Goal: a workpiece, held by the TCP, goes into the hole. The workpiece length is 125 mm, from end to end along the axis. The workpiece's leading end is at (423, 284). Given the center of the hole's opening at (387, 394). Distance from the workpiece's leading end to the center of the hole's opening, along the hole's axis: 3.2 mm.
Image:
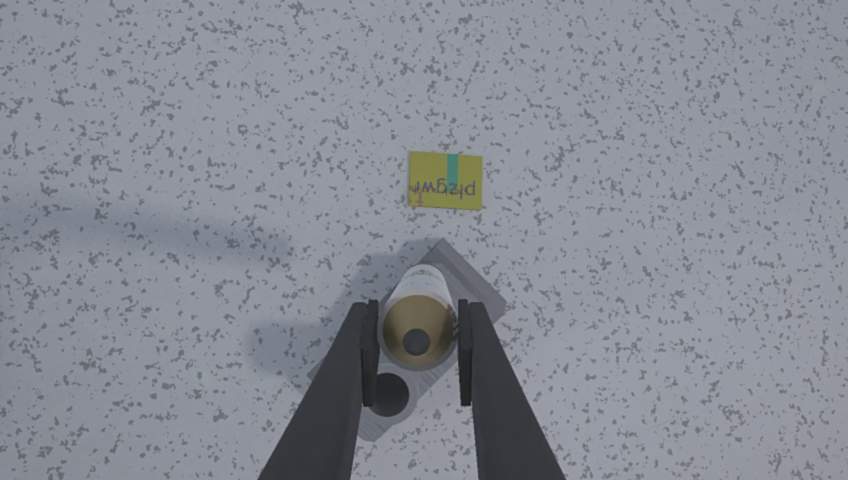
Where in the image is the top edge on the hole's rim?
(387, 372)

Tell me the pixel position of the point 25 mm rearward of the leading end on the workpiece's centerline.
(423, 290)

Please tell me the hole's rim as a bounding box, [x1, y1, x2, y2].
[364, 372, 409, 416]

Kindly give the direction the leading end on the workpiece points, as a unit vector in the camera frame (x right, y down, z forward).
[-0.01, 0.00, 1.00]

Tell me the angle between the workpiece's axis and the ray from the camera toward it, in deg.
4°

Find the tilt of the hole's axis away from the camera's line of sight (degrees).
14°

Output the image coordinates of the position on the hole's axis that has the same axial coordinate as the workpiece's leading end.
(386, 397)

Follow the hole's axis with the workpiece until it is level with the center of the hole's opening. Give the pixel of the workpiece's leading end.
(423, 283)

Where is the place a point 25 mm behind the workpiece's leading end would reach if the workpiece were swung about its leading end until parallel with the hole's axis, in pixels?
(422, 292)

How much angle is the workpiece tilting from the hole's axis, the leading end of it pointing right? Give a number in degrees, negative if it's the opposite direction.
0

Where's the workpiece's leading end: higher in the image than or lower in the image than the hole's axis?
higher

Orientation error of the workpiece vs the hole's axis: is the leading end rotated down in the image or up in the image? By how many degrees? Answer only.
down, 1°
